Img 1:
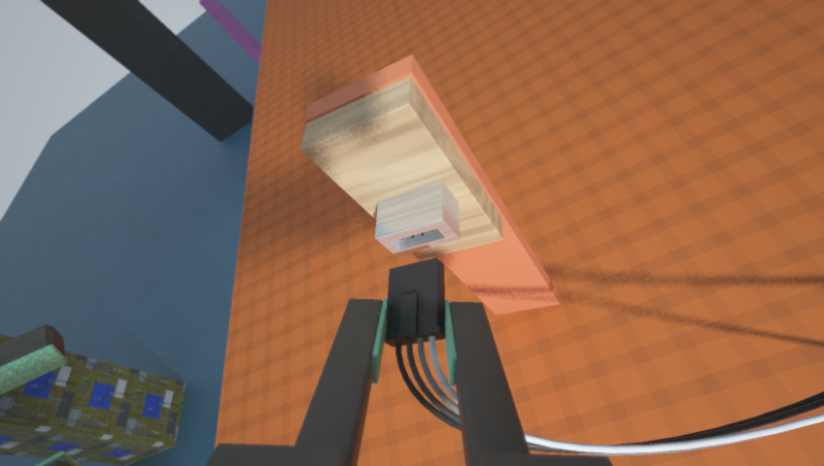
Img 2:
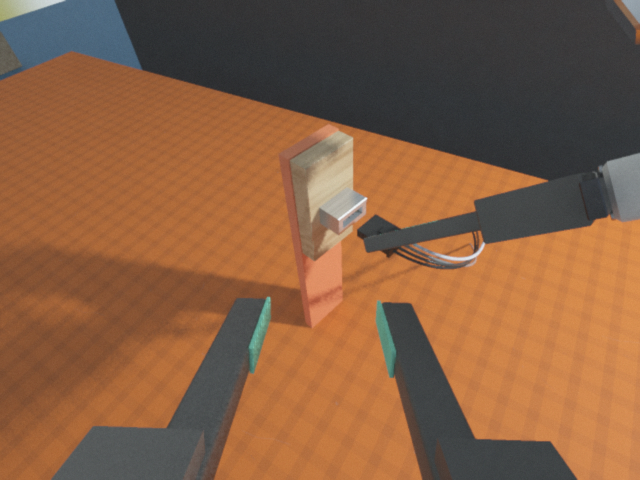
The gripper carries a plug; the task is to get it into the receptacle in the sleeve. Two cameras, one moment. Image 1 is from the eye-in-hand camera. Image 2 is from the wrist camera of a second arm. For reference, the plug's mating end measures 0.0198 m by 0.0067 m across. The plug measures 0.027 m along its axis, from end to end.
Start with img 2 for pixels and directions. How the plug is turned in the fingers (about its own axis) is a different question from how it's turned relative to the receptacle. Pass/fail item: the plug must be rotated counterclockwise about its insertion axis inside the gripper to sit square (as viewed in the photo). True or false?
False
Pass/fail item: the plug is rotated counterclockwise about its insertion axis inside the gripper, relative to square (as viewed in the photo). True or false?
True
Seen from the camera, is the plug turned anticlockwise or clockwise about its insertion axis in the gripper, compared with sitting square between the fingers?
Anticlockwise
